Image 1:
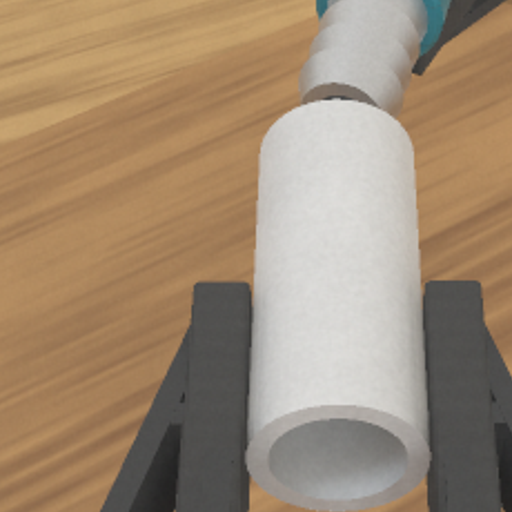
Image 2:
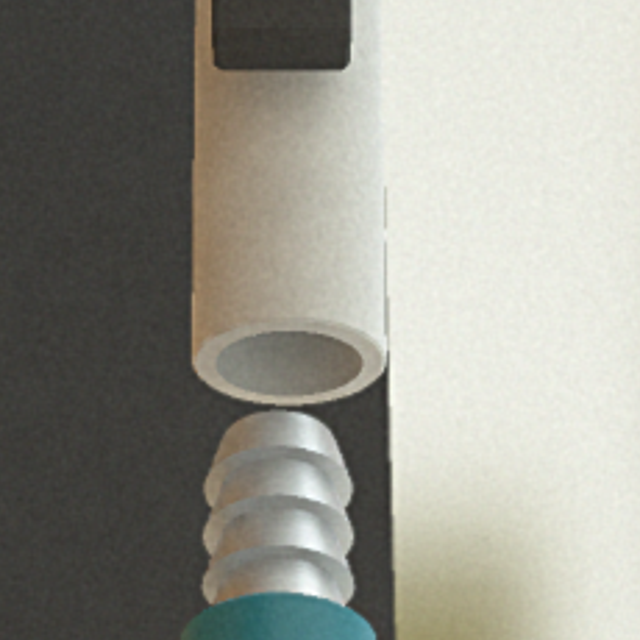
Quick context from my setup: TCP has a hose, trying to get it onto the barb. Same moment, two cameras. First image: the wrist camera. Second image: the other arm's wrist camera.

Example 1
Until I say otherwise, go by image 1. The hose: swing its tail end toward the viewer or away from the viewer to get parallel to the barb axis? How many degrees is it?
4° away

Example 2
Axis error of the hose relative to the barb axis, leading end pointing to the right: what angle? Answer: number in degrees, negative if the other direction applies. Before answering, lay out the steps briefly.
Leading end at (336, 157)
30 mm back along its center line: (337, 351)
If it were straight, that would be at (271, 345)
The difference has a component of 64.6 px to the right
At about 9.45 px/mm, that's 64.6 / 9.45 = 6.8 mm
Its tail end leans asin(6.8 / 30) = 13° that way, so its leading end points to the left
Final answer: -13

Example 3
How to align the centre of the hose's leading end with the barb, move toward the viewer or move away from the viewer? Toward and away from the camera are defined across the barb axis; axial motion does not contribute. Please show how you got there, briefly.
Image 1: leading end at (336, 157), barb at (341, 116)
Image 2: leading end at (289, 365), barb at (278, 446)
Let g be the gap along the axis, d the offset away from image 1's camera, and s the offset to the right in image 1
s ≈ 1.1 mm
In image 1 it looks 4.7 mm out along the axis: 0.68 g + 0.73 d = 4.7
In image 2 it looks 7.5 mm out along the axis: 0.8 g - 0.15 d + 0.58 s = 7.5
Solving: g = 8.3 mm, d = -1.3 mm
Final answer: Away
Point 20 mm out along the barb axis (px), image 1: (301, 229)
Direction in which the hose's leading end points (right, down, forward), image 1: [0.00, -0.77, 0.63]
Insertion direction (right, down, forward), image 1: [0.23, -0.75, 0.62]
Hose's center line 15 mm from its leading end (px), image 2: (289, 219)
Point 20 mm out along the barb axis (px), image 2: (278, 279)
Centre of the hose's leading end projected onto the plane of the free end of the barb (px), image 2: (289, 437)
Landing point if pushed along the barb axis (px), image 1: (352, 112)
